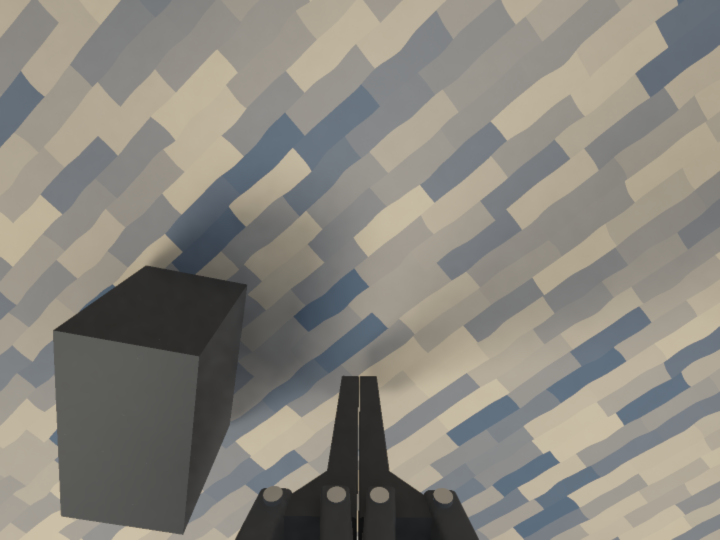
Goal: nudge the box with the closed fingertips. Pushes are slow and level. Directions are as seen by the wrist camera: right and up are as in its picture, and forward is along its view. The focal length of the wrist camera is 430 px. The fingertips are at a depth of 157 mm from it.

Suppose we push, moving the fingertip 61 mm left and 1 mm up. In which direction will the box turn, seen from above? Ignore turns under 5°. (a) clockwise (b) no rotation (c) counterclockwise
a

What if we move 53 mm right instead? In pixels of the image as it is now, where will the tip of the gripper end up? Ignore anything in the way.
[503, 399]
